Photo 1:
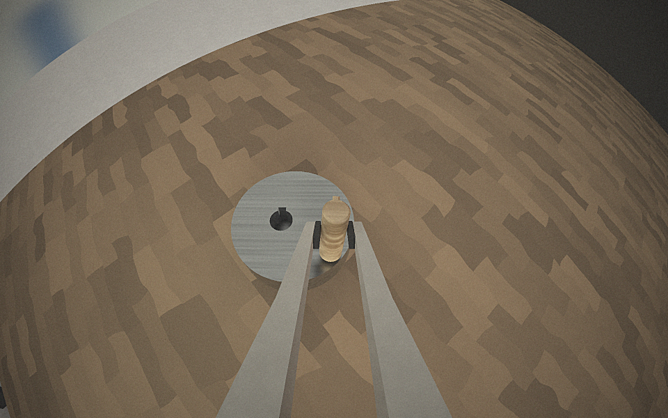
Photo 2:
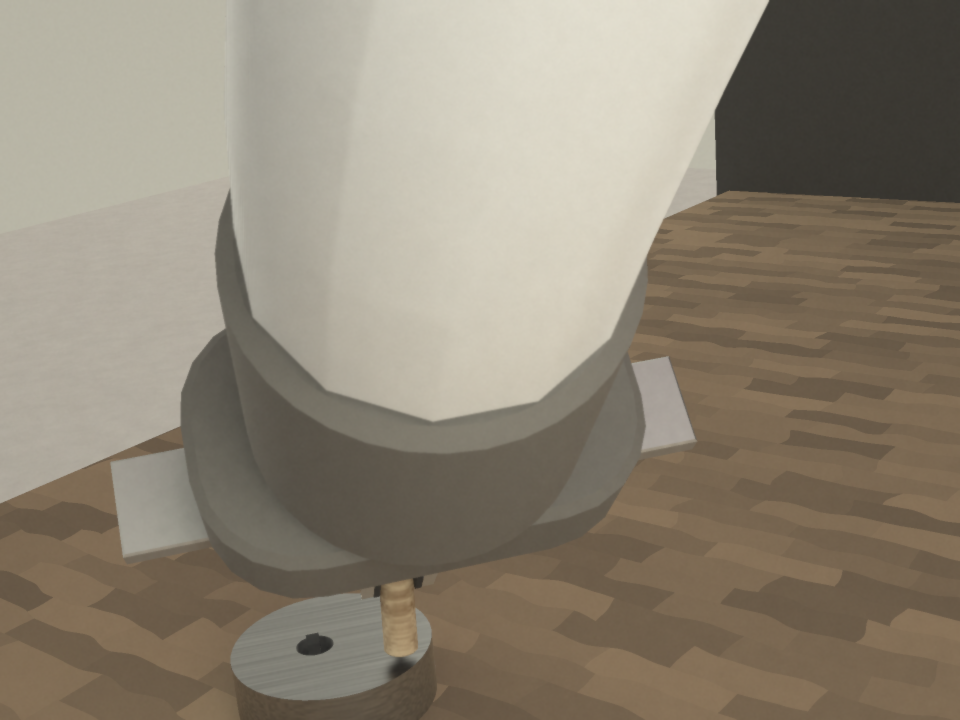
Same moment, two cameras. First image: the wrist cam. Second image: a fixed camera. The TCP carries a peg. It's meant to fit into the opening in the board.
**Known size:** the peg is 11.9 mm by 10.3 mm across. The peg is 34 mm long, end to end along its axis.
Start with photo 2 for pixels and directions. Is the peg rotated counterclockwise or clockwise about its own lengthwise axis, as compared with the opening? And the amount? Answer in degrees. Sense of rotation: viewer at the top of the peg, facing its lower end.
clockwise, 0.9 degrees
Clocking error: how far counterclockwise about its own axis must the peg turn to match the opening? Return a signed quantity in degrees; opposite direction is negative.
+0.9
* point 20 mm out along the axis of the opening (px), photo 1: (275, 198)
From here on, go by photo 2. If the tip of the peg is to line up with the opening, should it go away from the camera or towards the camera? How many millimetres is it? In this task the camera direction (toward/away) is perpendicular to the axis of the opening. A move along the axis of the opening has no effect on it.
away, 16 mm
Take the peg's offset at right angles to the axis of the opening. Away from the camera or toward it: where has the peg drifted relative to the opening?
Toward it
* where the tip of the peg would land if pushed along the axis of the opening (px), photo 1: (330, 254)
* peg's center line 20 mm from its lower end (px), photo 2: (396, 588)
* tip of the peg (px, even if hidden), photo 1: (330, 252)
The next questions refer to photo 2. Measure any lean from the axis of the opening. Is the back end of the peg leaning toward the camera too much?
No
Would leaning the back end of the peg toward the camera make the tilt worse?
No
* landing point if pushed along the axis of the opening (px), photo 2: (402, 659)
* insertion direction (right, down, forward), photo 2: [0.08, 0.95, 0.31]
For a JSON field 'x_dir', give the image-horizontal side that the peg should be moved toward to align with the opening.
left
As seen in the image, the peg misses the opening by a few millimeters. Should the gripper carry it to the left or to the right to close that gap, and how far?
To the left, 26 mm
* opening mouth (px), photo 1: (281, 220)
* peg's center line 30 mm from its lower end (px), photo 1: (335, 216)
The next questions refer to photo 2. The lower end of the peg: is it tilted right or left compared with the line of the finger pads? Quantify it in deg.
left, 4.4 degrees
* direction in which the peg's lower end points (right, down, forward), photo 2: [0.06, 0.97, 0.22]
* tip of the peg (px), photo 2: (401, 650)
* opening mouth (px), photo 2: (314, 645)
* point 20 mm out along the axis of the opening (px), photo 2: (306, 588)
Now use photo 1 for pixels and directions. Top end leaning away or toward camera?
away
